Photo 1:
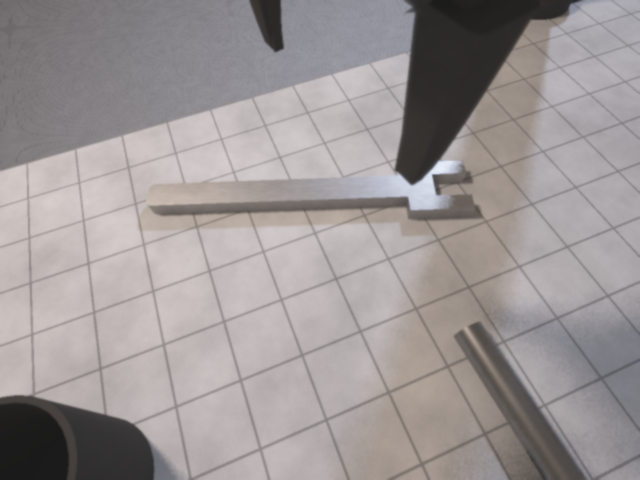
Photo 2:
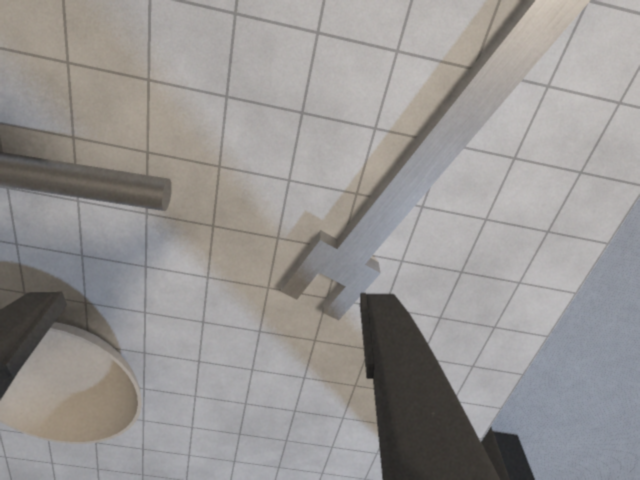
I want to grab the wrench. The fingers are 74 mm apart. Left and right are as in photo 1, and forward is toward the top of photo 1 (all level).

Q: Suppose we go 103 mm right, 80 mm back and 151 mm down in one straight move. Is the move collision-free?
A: Yes
